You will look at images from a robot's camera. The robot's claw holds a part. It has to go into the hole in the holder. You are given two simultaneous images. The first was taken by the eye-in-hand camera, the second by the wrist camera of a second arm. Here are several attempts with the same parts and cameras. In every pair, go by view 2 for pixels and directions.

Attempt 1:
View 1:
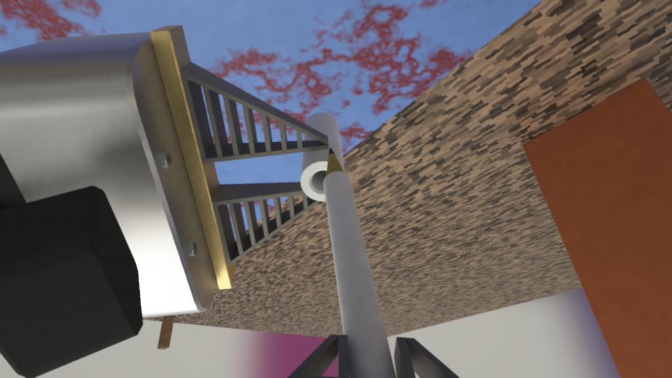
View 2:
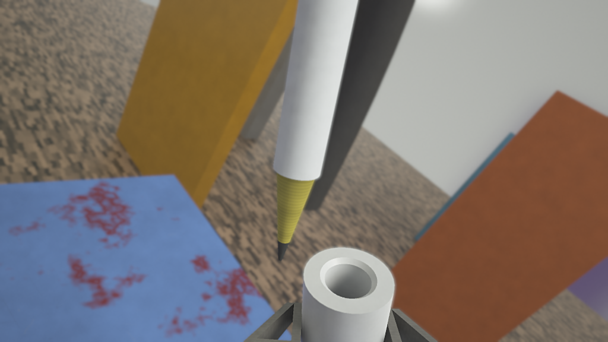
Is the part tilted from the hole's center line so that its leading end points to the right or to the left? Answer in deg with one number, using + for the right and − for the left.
-8
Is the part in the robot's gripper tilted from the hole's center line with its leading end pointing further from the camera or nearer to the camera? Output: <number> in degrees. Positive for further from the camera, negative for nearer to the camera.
-4
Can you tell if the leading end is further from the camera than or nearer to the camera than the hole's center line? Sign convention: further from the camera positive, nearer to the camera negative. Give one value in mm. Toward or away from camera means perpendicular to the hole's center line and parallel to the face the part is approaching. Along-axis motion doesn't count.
3
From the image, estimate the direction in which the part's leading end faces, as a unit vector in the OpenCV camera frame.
[-0.17, 0.91, 0.39]

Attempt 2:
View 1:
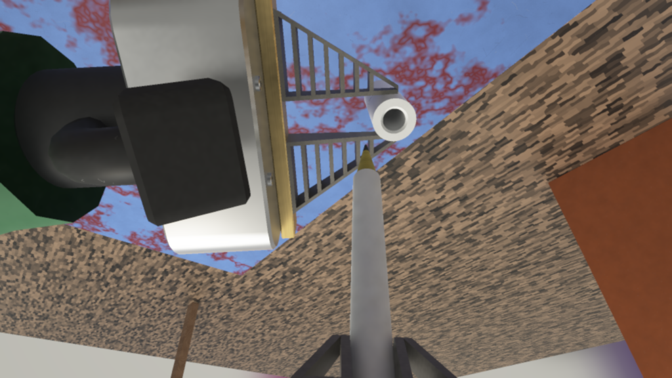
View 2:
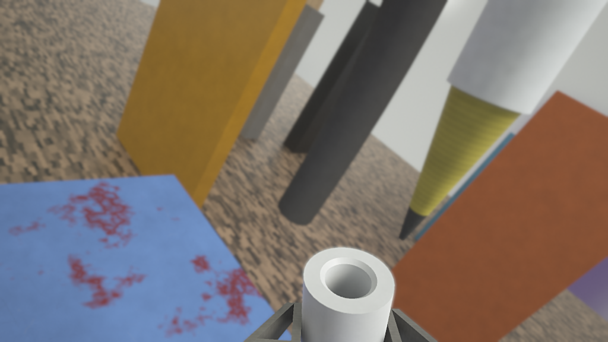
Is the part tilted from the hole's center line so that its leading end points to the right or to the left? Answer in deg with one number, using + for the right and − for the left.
-16
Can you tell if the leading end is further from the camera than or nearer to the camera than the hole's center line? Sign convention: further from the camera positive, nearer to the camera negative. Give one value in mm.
-11
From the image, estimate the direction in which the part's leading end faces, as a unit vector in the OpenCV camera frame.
[-0.29, 0.83, 0.48]

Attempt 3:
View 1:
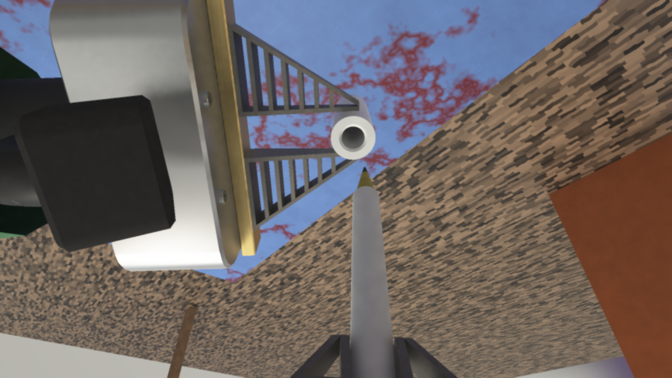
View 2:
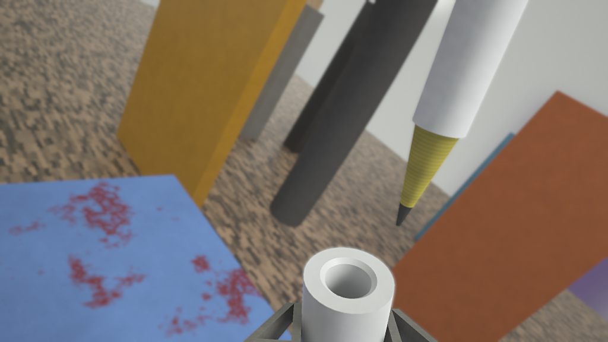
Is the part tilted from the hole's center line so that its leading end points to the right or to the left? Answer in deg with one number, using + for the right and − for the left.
-9
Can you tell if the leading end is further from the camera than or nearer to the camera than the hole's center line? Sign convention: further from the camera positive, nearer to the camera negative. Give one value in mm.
6
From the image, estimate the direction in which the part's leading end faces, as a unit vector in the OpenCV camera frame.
[-0.19, 0.87, 0.47]
